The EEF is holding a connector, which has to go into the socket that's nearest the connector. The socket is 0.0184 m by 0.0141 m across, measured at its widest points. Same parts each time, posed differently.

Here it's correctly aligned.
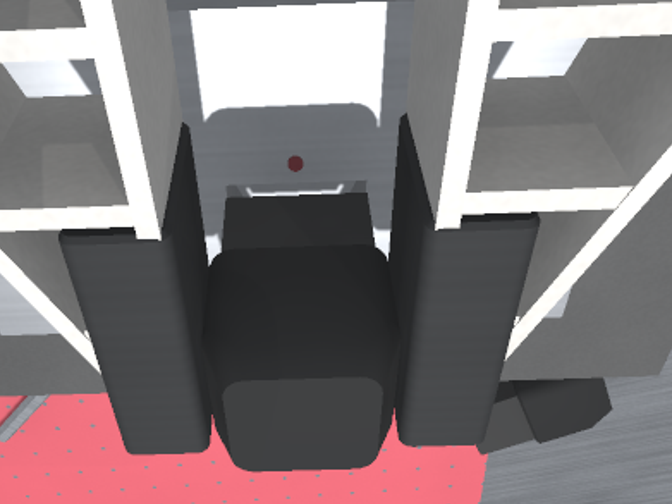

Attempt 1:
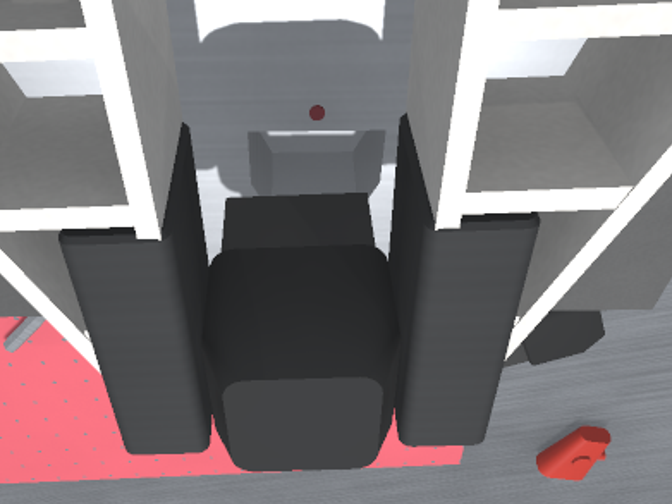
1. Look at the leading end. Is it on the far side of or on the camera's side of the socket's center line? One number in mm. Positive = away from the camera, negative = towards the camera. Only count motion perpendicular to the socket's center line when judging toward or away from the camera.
2.1
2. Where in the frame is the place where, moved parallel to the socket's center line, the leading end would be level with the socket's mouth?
(296, 187)
